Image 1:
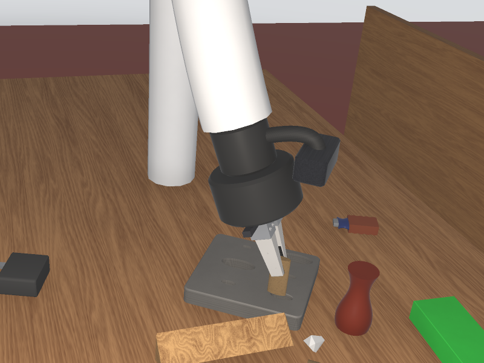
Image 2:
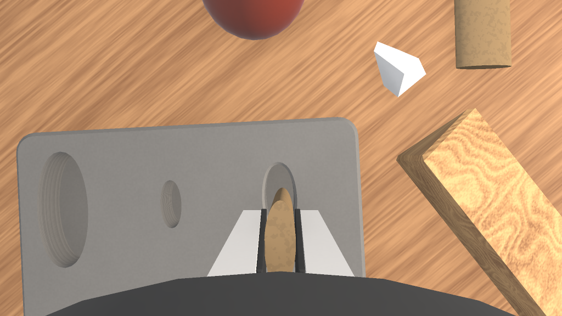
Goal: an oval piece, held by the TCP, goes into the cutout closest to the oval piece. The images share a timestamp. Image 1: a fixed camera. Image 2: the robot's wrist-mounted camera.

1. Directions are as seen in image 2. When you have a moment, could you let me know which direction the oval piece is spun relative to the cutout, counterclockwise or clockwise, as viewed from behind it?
Clockwise
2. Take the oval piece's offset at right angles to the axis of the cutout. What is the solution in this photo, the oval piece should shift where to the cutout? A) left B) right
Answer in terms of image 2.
A
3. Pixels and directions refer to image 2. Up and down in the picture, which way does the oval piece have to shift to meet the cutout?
Up
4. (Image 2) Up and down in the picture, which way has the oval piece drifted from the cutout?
Down
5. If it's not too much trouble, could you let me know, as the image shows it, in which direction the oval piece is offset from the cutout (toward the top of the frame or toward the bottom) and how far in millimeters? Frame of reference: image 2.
Toward the bottom of the frame, 5.8 mm
